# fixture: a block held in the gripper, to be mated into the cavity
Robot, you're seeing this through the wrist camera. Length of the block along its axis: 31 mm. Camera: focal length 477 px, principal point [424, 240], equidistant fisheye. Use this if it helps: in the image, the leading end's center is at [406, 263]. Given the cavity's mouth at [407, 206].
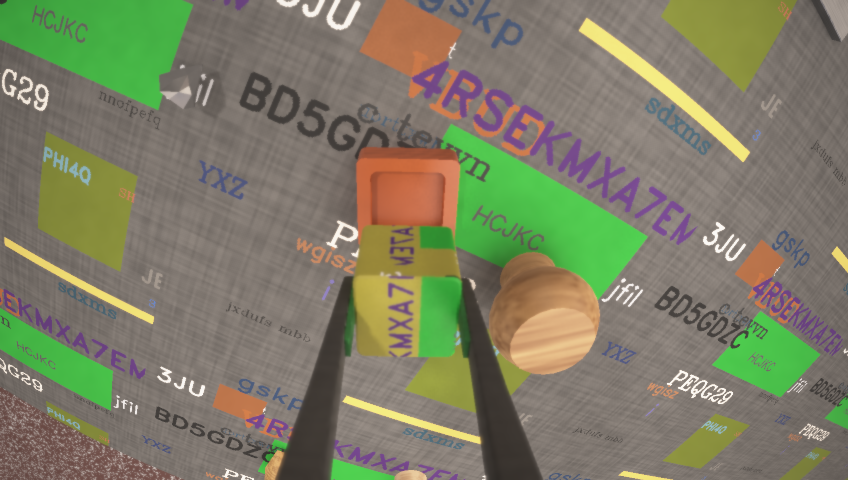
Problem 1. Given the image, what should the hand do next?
It's lined up and straight, so slide it straight in.
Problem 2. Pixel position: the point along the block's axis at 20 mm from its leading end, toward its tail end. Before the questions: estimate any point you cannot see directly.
[406, 298]
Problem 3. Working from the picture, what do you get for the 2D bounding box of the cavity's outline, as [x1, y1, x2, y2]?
[370, 171, 446, 238]
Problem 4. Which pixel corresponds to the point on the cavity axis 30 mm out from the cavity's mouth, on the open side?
[407, 241]
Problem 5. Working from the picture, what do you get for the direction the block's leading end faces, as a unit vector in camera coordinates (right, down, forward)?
[-0.03, -0.49, 0.87]
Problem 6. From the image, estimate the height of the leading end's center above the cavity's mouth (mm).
46 mm
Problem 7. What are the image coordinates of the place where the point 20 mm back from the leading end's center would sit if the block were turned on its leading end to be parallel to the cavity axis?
[406, 298]
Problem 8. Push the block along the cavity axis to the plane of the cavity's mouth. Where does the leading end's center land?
[406, 205]
